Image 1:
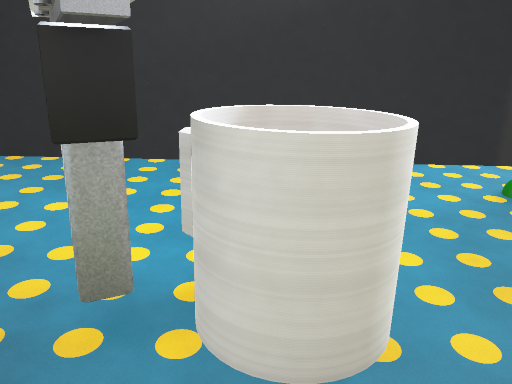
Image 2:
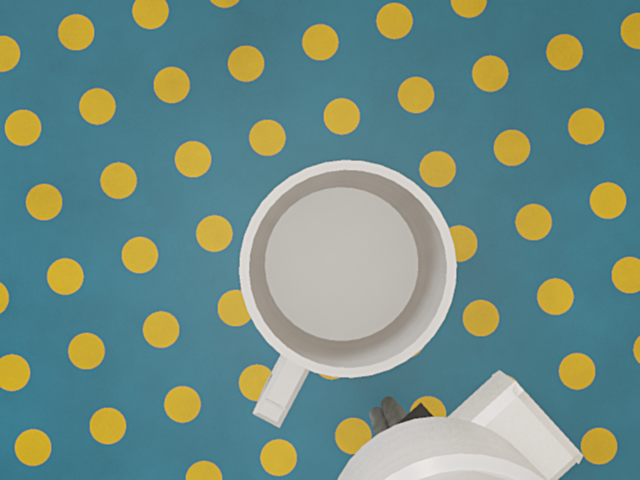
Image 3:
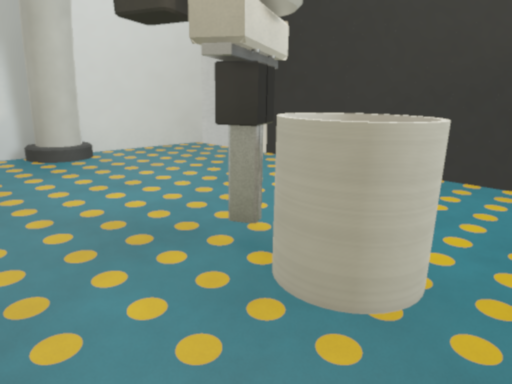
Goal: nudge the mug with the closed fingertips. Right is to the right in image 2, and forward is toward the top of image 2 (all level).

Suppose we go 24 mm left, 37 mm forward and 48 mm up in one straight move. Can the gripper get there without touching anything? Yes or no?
No
